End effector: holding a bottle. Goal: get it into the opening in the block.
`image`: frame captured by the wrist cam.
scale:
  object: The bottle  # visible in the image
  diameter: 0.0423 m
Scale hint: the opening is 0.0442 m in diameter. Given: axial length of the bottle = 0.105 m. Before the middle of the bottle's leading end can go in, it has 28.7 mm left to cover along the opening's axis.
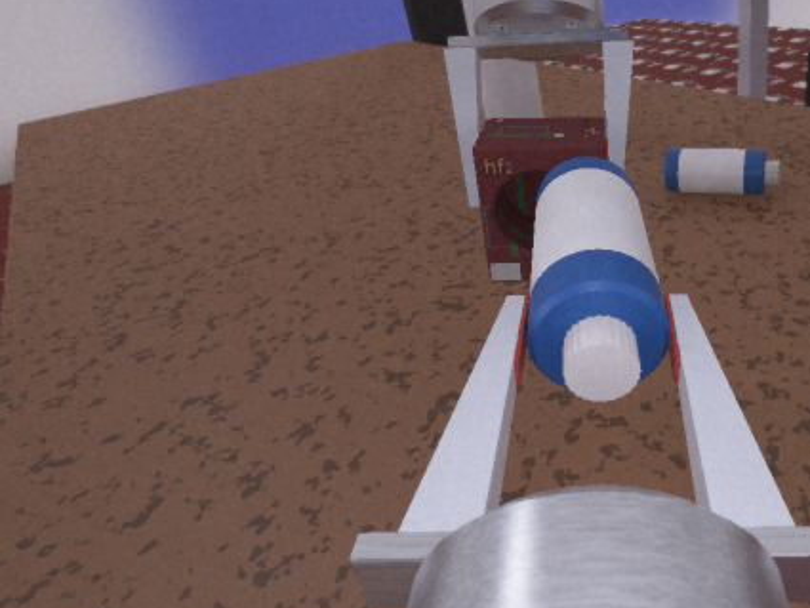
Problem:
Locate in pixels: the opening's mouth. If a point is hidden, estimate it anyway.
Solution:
[539, 215]
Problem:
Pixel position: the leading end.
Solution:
[586, 201]
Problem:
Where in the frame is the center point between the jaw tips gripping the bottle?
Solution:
[597, 304]
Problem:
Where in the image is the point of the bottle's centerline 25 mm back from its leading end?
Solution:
[589, 229]
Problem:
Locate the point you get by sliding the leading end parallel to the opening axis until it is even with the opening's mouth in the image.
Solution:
[587, 172]
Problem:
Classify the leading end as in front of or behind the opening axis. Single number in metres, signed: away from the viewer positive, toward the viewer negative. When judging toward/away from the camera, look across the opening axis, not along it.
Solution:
-0.0252
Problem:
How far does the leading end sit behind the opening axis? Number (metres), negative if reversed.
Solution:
-0.0252
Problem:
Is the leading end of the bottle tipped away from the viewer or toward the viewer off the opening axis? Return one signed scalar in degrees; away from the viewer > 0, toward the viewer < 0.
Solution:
1
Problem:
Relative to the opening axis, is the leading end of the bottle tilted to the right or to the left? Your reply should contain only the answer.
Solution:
Left
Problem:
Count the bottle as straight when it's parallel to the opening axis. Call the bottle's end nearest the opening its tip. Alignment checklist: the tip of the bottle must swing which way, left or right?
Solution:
right
